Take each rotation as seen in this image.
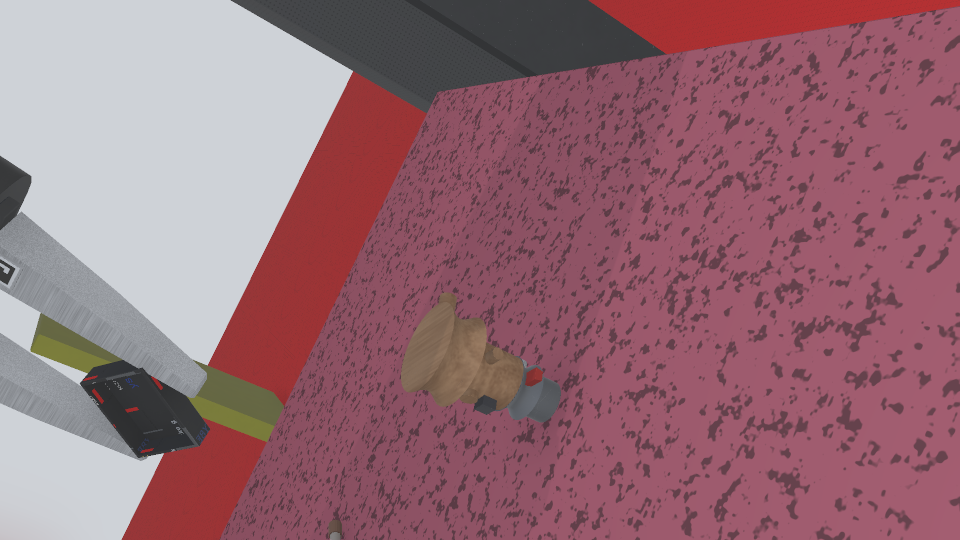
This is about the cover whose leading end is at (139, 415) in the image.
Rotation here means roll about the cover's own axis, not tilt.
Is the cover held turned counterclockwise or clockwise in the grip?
clockwise
